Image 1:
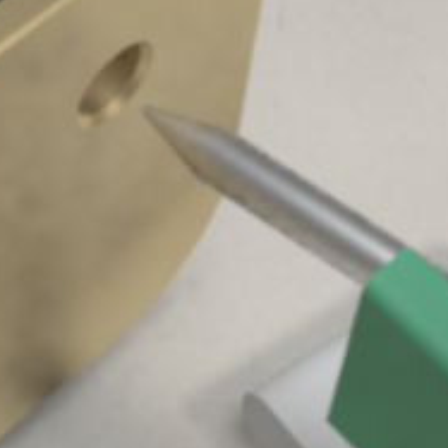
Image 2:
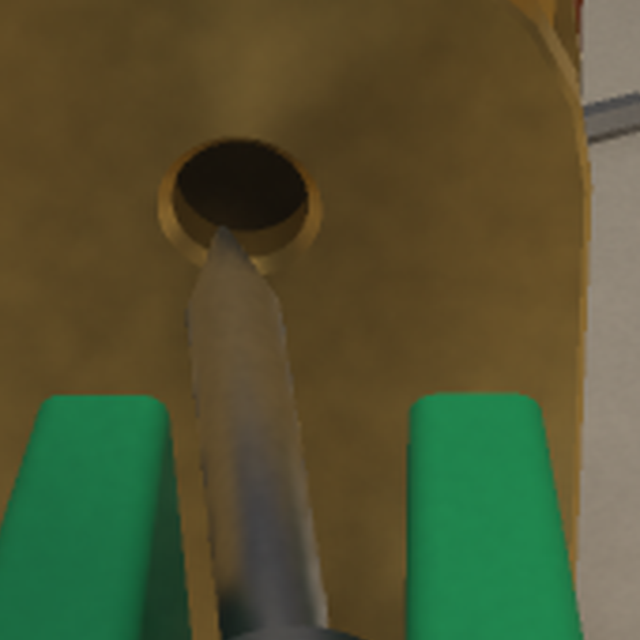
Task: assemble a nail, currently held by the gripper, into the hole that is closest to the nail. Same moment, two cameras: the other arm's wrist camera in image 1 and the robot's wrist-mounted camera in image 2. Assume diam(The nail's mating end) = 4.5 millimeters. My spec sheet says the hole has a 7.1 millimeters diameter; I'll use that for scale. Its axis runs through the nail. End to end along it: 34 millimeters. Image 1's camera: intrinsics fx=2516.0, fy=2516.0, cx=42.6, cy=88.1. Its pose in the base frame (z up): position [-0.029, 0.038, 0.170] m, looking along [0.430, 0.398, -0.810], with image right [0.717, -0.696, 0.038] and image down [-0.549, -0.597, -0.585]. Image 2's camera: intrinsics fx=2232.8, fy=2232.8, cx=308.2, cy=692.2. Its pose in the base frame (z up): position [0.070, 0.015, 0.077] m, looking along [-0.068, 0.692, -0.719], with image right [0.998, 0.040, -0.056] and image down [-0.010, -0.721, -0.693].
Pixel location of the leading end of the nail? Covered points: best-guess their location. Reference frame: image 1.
(143, 108)

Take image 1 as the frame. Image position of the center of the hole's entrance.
(115, 84)

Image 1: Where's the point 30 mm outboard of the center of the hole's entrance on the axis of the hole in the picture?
(405, 329)

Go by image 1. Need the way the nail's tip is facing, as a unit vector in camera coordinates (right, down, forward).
[-0.79, -0.52, 0.33]

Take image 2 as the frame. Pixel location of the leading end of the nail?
(222, 232)

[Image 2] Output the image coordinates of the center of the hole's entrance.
(239, 209)

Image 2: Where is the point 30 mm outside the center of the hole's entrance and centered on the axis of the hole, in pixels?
(195, 616)

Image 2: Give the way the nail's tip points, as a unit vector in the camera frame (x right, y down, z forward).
[-0.10, -0.72, 0.69]

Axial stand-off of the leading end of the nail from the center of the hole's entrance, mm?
3.5 mm

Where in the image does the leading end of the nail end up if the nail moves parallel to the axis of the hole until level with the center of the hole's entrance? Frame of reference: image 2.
(227, 192)

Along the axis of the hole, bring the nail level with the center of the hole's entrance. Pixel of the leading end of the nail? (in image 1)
(111, 81)

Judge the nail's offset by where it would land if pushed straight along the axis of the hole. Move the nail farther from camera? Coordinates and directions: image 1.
Yes

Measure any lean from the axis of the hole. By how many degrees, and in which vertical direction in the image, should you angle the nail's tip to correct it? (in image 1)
7° up

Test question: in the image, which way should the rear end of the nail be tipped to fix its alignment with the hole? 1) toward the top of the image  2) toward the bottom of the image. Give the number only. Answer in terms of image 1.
2

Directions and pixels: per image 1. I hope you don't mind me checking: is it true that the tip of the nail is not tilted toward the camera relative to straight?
No

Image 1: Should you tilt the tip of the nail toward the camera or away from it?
away

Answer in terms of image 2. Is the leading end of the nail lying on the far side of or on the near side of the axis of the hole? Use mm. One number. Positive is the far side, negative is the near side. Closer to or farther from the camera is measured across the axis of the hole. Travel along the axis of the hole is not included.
-0.9
